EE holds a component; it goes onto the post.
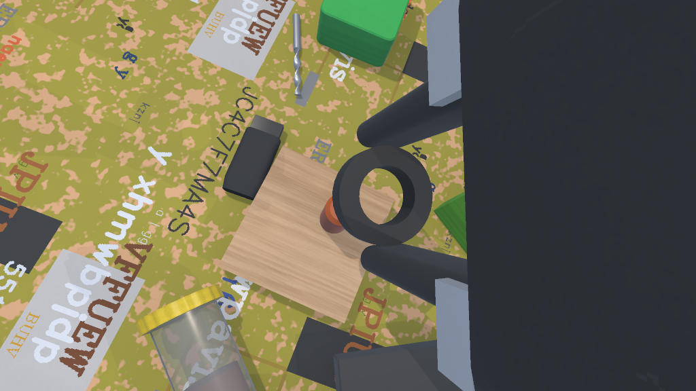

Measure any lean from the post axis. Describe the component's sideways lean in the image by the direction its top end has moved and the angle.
Right, 7.1°
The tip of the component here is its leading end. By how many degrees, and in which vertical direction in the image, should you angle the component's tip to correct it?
12.6° down
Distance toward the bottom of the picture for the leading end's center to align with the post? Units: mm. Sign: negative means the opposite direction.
2
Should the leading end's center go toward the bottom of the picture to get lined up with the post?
yes
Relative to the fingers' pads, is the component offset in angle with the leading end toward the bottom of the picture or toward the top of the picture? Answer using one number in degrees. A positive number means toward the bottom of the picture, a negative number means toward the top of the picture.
0.0
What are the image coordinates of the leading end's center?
[377, 196]
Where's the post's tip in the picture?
[342, 208]
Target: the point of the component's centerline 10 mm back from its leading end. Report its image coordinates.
[387, 195]
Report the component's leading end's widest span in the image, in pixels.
94 px
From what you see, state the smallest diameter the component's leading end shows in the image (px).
87 px
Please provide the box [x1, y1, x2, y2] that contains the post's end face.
[330, 197, 354, 220]
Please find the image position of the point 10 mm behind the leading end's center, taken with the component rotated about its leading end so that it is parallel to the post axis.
[384, 189]
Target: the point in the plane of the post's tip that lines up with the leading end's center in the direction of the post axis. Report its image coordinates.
[368, 204]
